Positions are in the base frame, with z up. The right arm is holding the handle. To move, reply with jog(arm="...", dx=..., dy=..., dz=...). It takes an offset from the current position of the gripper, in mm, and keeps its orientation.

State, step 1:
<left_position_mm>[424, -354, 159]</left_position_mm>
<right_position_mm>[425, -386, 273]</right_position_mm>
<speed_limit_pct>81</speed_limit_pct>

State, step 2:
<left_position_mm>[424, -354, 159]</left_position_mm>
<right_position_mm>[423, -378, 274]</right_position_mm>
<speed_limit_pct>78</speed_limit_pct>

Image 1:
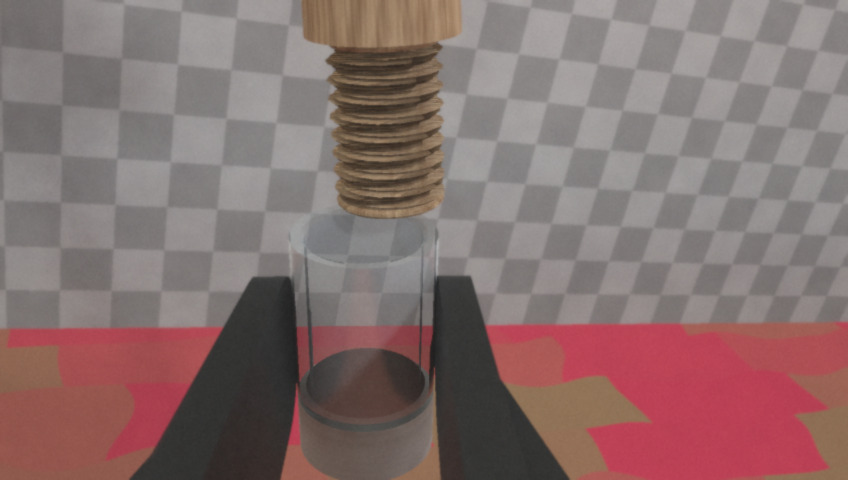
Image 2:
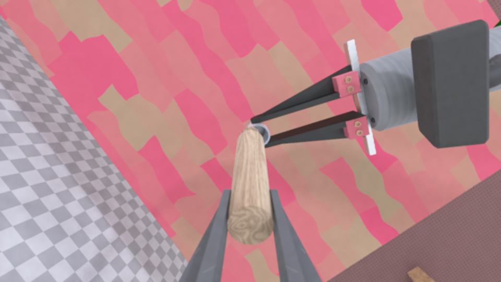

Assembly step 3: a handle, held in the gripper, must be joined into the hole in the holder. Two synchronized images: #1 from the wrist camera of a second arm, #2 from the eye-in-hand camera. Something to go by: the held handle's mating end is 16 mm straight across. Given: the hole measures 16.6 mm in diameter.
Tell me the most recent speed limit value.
78%
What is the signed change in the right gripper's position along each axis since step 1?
[-2, 8, 1]
